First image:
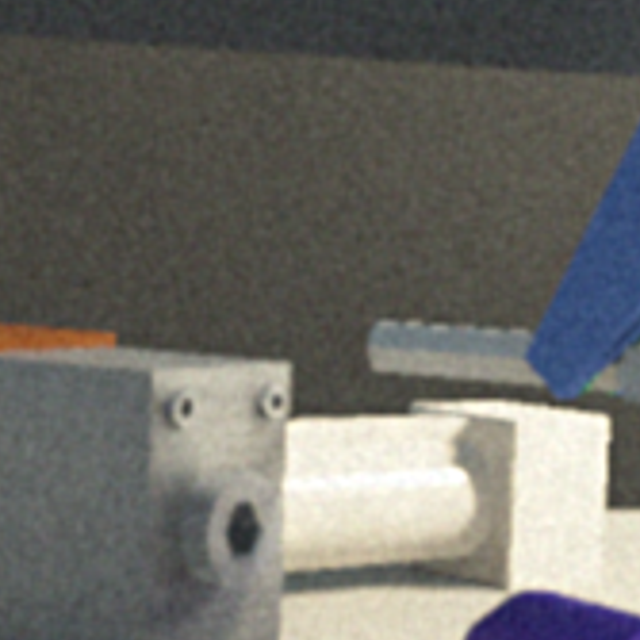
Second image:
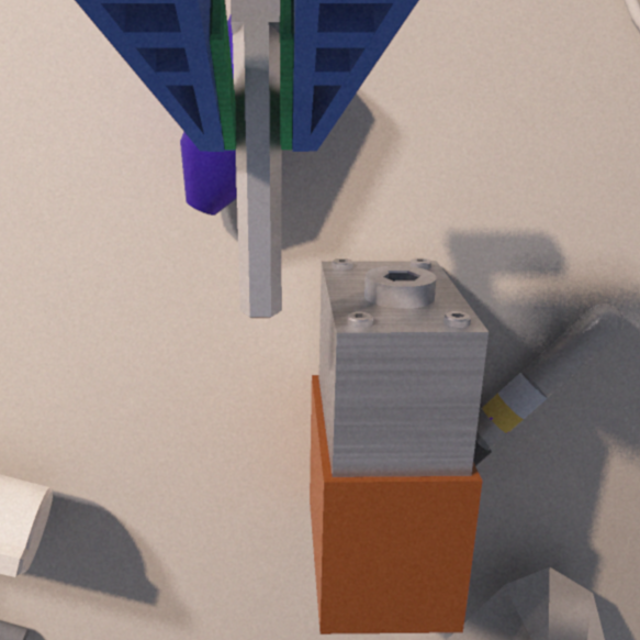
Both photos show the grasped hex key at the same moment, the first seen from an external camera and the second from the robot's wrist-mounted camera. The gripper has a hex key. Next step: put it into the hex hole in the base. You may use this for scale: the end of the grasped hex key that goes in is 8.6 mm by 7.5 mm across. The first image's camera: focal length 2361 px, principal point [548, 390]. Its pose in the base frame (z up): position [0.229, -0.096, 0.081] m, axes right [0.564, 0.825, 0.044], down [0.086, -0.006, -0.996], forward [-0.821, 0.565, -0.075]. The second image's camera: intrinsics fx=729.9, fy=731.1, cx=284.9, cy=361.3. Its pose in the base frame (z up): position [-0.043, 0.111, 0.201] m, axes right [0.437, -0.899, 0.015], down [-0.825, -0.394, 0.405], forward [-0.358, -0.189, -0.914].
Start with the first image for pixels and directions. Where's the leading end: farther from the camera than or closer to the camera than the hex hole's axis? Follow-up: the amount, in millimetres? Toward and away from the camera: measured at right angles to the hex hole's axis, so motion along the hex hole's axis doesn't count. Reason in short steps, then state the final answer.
The first image: leading end at [379, 346], hex hole at [244, 529]
The second image: leading end at [261, 312], hex hole at [400, 275]
Let g be the gap along the axis, d the offset away from the first image's camera, and s the offset downward in the first image
s ≈ -29.6 mm
In the first image it looks 16.8 mm out along the axis: 0.81 g + 0.59 d + 0.03 s = 16.8
In the second image it looks -27.9 mm across the axis (right is positive): -1.0 d - 0.06 s = -27.9
Solving: g = 0.2 mm, d = 29.7 mm
Answer: 29.7 mm farther

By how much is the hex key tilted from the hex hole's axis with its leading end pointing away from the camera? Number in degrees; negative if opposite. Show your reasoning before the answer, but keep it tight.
Leading end at [379, 346]
30 mm back along its center line: [545, 359]
If it were straight, that would be at [545, 359]
The difference has a component of 0.0 px farther from the camera
At about 3.3 px/mm, that's 0.0 / 3.3 = 0.0 mm
Its rear end leans asin(0.0 / 30) = 0° that way
Answer: 0
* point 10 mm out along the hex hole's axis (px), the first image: [301, 537]
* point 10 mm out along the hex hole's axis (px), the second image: [403, 234]
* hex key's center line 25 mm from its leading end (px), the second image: [259, 190]
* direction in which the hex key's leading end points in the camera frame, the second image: [0.00, 0.91, 0.40]
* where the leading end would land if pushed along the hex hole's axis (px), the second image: [261, 313]
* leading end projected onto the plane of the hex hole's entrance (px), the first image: [378, 346]

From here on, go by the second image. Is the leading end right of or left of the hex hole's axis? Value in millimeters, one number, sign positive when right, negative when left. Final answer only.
-30.6
